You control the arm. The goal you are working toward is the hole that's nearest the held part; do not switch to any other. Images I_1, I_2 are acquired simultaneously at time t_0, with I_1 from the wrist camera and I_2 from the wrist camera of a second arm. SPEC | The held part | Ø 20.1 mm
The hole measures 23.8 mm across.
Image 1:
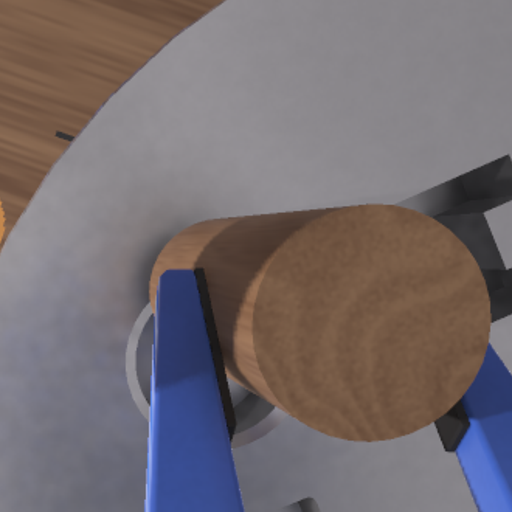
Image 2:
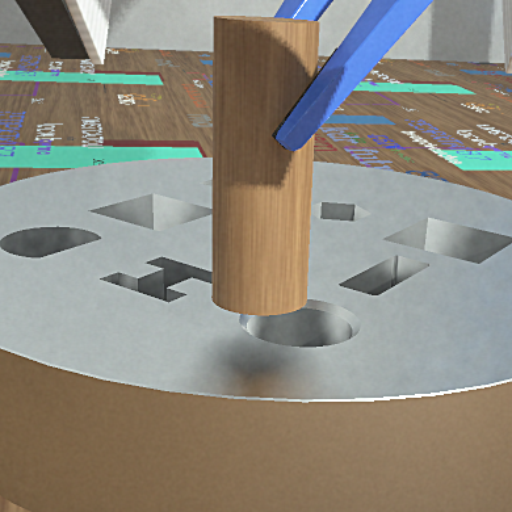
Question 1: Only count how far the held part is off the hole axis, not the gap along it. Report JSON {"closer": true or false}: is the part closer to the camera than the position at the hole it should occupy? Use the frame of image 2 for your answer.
{"closer": true}
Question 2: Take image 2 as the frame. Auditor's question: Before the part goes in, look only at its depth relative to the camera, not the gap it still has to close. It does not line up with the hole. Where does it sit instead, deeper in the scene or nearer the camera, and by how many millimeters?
Nearer the camera, 6.8 mm
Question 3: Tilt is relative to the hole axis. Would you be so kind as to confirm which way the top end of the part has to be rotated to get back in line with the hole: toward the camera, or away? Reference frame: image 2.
Toward
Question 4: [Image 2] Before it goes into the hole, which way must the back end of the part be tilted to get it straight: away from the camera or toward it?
The back end must be tilted 2.2° toward the camera.
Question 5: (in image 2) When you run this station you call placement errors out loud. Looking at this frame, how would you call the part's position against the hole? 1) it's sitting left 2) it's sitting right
1
